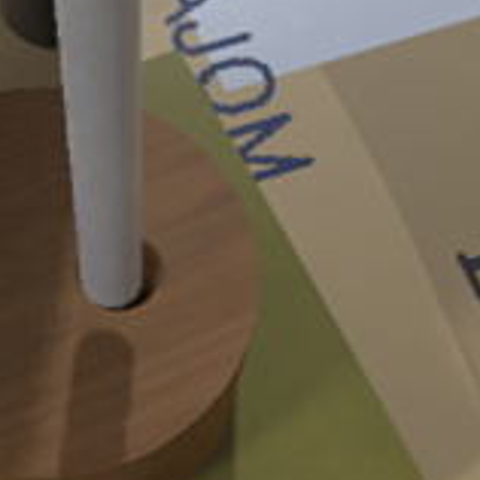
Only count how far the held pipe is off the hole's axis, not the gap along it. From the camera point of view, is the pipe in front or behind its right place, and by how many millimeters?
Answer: In front, 4 mm
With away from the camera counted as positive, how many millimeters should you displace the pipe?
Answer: 4 mm
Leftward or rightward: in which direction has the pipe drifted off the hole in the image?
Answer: Leftward
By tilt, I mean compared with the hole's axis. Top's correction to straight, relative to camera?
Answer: 2° away from the camera.
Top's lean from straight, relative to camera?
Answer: 2° toward the camera.
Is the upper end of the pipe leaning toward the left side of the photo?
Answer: Yes
